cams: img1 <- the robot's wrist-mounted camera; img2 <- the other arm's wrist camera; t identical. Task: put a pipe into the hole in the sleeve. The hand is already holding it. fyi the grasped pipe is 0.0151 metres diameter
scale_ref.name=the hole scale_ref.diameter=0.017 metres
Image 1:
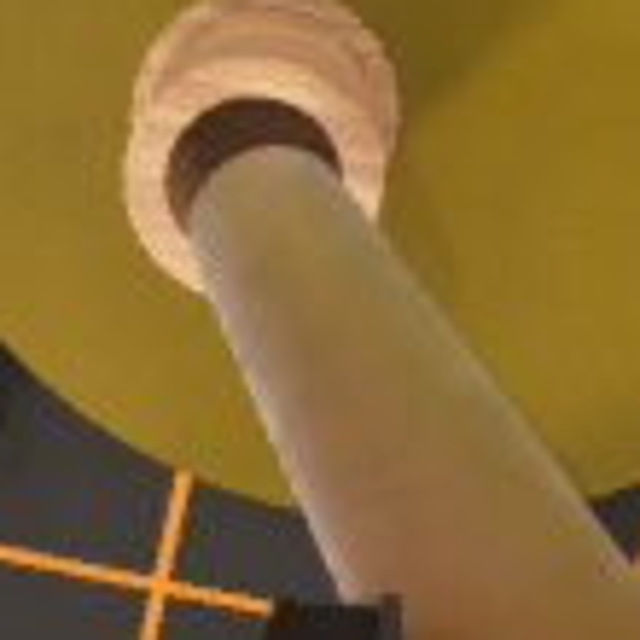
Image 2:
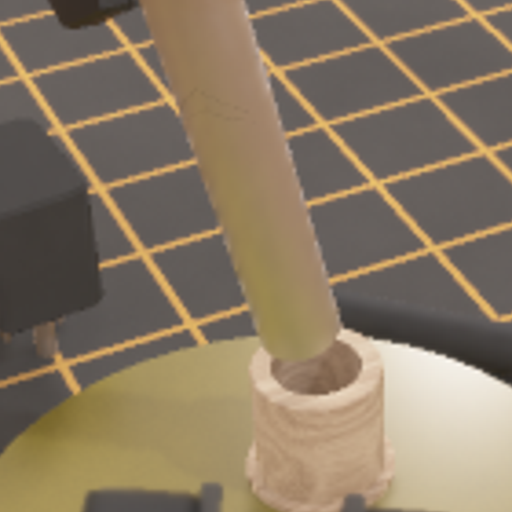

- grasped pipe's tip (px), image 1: (271, 227)
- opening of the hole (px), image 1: (253, 182)
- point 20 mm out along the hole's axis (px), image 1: (241, 254)
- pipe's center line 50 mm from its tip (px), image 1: (418, 478)
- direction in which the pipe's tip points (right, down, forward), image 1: [-0.37, -0.49, 0.79]
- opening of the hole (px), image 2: (316, 365)
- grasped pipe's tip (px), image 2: (300, 329)
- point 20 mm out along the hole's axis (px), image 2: (311, 278)
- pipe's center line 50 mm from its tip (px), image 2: (231, 119)
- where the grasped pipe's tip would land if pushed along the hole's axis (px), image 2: (302, 366)
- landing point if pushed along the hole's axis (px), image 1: (274, 197)
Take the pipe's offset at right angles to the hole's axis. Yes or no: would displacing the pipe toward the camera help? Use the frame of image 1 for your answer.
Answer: Yes
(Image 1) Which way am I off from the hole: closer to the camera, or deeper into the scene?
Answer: Deeper into the scene.
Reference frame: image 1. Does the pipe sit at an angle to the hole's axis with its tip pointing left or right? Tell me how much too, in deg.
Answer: left, 13°
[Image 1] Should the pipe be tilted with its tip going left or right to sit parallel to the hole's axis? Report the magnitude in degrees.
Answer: right, 13°
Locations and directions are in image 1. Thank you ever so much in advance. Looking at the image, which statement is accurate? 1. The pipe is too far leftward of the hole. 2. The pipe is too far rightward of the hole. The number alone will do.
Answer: 2
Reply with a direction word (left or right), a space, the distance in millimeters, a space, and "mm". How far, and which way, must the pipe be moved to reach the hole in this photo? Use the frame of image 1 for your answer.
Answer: left 2.2 mm
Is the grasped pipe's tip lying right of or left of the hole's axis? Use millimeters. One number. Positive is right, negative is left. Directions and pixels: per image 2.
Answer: -2.5
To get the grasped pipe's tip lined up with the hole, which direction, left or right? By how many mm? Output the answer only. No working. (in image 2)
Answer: right, 2.5 mm
